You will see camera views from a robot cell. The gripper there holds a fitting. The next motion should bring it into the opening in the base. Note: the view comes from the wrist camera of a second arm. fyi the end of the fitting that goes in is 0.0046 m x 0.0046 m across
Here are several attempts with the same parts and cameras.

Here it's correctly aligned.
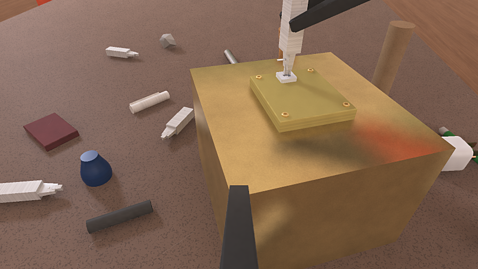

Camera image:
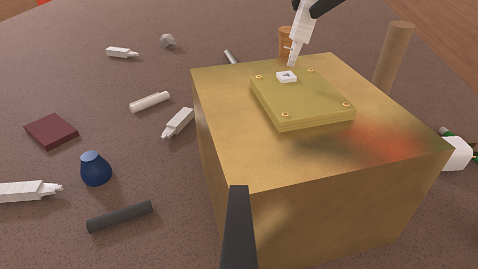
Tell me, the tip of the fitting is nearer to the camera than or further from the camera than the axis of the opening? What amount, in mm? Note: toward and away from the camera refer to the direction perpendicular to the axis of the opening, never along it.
3.0 mm nearer
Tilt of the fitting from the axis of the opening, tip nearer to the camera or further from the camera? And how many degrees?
15° nearer

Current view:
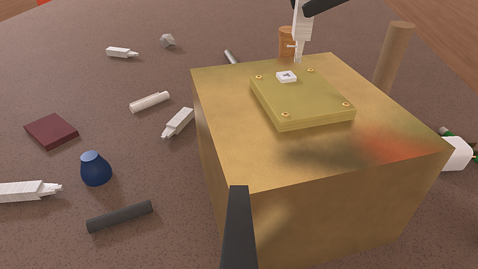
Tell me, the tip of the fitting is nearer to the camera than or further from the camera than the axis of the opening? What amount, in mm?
1.2 mm nearer
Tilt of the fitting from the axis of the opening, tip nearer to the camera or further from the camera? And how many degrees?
0°

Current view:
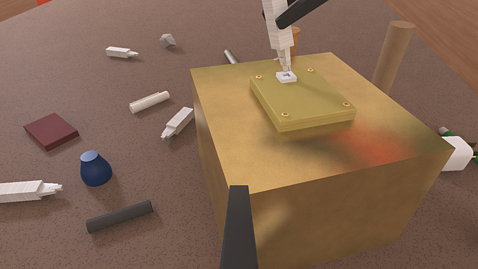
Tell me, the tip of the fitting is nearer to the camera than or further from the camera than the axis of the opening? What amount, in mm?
0.0 mm
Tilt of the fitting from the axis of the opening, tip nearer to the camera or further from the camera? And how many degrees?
8° nearer

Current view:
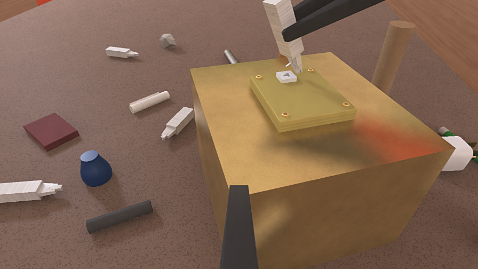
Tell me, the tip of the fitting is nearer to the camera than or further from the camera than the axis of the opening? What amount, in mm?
4.4 mm further
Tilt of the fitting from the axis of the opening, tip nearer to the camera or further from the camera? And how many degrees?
12° further

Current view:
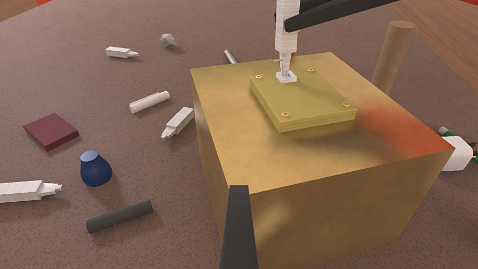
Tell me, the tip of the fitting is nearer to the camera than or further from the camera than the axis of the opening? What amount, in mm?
2.3 mm nearer
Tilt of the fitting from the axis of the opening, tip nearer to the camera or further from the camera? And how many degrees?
10° nearer

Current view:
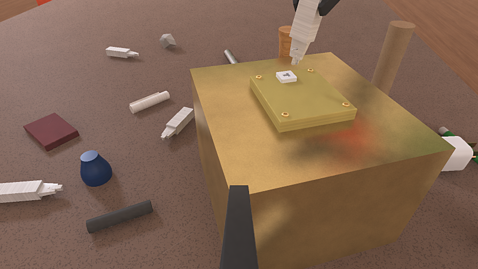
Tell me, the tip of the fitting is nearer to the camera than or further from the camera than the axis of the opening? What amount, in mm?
4.0 mm nearer
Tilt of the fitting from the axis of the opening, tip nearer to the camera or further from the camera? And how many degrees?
5° nearer

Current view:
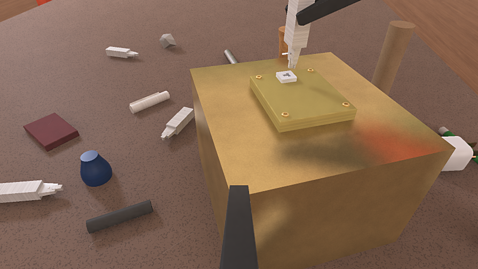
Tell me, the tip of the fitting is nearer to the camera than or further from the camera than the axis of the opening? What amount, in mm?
0.0 mm
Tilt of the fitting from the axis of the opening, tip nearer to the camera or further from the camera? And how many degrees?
3° further
